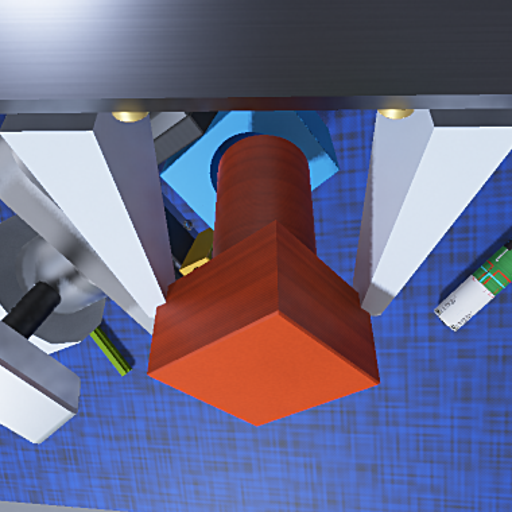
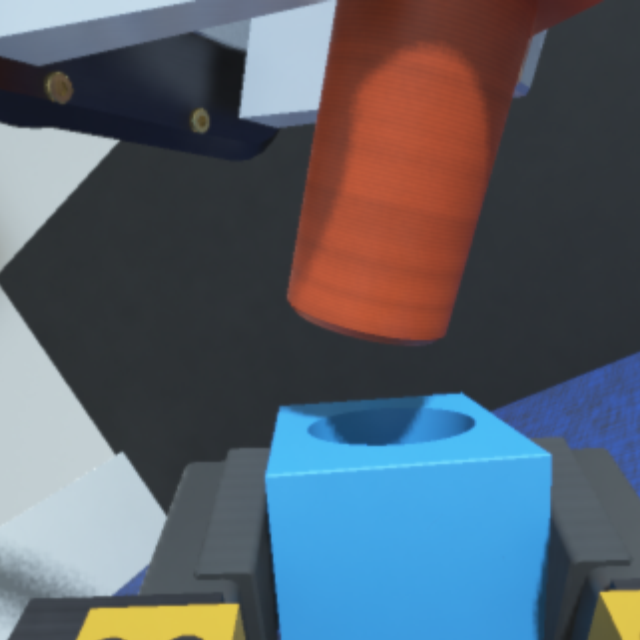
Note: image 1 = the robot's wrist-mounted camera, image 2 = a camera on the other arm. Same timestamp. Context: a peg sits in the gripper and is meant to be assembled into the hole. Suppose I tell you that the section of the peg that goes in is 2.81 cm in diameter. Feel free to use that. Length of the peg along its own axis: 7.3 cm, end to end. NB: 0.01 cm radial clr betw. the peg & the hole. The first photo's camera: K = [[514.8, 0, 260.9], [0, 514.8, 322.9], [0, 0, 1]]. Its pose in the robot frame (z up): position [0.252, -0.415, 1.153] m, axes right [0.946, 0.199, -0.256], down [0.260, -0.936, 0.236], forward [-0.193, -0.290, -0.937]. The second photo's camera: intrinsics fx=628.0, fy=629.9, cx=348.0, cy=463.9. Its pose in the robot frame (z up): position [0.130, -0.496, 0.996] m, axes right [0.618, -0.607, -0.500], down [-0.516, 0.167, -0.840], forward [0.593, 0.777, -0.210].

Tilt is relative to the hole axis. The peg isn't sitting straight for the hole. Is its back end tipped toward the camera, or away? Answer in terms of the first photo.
Away
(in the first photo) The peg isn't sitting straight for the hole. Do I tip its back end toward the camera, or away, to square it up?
Toward
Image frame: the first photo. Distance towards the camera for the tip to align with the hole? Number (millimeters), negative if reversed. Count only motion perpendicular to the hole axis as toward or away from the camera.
-7.7
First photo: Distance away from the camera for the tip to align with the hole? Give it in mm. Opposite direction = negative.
7.7
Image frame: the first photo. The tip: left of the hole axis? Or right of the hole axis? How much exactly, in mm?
4.1 mm right
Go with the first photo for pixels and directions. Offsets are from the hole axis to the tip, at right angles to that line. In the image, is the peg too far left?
No
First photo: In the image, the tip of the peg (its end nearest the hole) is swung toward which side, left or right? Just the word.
left
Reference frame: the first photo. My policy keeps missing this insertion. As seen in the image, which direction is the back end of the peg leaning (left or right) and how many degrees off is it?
Right, 2 degrees
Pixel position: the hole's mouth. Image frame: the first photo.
(251, 174)
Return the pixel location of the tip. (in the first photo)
(263, 171)
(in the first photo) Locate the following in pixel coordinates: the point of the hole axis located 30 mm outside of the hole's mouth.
(247, 211)
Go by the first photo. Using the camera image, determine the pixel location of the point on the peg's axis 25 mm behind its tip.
(264, 229)
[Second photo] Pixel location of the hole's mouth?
(390, 424)
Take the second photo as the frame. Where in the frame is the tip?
(365, 321)
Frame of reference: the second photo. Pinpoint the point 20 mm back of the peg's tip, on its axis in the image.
(392, 199)
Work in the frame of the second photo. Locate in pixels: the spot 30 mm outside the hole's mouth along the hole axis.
(383, 235)
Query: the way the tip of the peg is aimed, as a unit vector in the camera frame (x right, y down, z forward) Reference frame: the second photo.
[-0.21, 0.88, 0.43]
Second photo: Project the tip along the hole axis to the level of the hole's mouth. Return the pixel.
(370, 415)
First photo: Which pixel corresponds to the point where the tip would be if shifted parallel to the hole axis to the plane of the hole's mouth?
(264, 152)
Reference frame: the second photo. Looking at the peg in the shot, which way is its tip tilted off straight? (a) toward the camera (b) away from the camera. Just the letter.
b
